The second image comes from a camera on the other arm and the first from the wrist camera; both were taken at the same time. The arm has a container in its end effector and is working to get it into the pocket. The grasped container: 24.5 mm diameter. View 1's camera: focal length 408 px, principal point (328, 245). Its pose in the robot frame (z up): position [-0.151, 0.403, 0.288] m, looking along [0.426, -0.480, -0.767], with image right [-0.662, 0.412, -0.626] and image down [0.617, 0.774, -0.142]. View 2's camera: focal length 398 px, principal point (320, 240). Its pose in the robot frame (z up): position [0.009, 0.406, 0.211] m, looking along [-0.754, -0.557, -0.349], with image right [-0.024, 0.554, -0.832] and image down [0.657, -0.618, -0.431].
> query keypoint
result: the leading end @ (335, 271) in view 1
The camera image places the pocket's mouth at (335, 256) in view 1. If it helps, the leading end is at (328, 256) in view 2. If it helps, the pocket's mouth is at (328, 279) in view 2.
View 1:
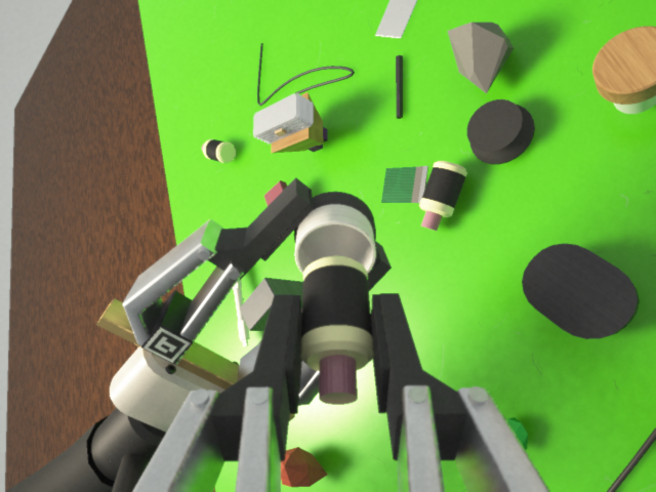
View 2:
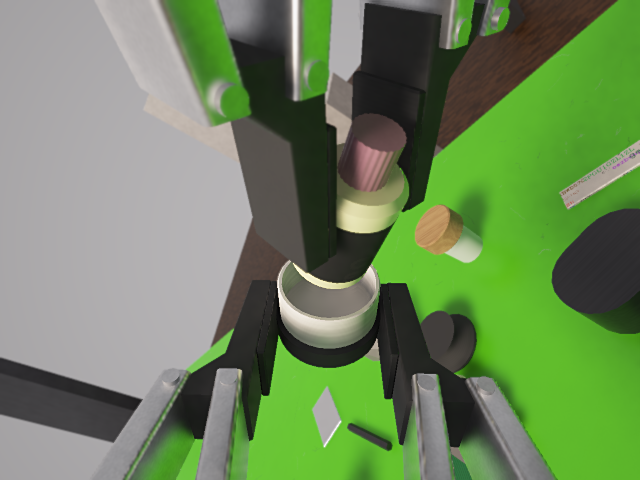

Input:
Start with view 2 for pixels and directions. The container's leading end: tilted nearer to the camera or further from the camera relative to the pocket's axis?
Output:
Further
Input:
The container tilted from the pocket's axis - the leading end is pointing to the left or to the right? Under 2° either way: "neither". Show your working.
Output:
Leading end at (328, 256)
30 mm back along its center line: (355, 191)
If it were straight, that would be at (330, 172)
The difference has a component of 24.9 px to the right
At about 3.97 px/mm, that's 24.9 / 3.97 = 6.3 mm
Its rear end leans asin(6.3 / 30) = 12° that way, so its leading end points to the left
Final answer: Left
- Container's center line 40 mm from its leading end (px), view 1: (337, 372)
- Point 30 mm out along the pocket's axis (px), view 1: (336, 306)
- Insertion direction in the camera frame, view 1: [0.01, -0.56, 0.83]
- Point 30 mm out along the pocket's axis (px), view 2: (330, 204)
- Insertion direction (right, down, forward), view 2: [0.00, 0.75, 0.66]
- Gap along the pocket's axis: 10.3 mm
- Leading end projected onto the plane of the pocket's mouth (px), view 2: (328, 279)
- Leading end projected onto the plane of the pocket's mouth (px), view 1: (335, 256)
